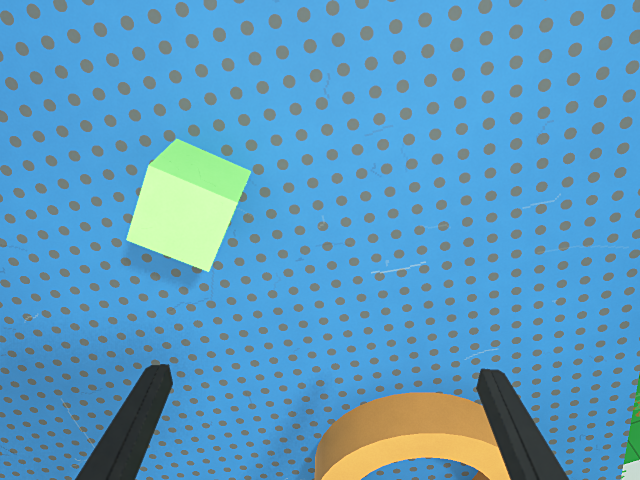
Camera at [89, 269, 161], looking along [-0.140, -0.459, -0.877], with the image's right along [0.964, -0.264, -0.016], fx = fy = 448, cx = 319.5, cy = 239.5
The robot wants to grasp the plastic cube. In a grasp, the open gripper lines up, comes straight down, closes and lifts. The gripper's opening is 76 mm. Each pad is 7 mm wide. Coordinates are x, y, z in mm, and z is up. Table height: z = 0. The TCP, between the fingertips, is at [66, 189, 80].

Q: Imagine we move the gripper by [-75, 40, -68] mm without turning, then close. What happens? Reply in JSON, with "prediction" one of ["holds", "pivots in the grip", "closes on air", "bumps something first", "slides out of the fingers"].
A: {"prediction": "bumps something first"}
